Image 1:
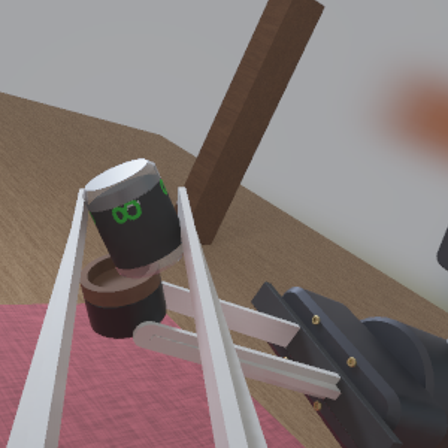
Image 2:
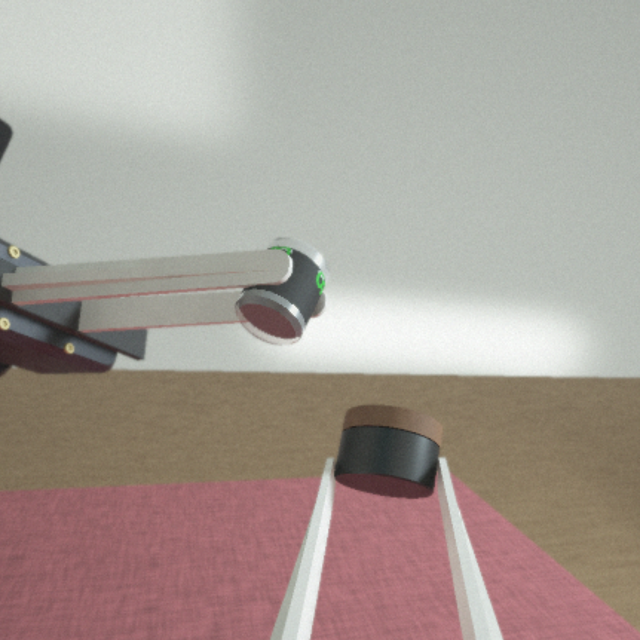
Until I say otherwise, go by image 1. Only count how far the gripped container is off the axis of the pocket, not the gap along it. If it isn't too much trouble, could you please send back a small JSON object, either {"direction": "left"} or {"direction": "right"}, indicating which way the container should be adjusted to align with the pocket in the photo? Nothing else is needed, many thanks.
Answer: {"direction": "left"}
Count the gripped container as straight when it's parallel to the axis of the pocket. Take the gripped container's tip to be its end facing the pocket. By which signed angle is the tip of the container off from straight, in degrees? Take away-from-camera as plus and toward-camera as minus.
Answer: -6°
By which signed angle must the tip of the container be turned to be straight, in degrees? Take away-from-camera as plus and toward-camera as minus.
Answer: +6°
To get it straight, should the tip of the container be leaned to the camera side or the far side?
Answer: Lean it 6° to the far side.
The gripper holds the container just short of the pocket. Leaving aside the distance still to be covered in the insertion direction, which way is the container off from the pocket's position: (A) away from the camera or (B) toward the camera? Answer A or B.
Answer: B
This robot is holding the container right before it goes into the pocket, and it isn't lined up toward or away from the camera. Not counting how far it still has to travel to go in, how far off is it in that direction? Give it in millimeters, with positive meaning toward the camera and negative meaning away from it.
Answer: +50.2 mm
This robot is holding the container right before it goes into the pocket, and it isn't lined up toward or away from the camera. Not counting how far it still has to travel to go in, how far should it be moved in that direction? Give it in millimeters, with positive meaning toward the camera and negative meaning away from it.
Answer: -50.2 mm
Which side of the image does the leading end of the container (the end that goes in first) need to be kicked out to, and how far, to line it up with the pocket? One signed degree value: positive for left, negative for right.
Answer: 13°
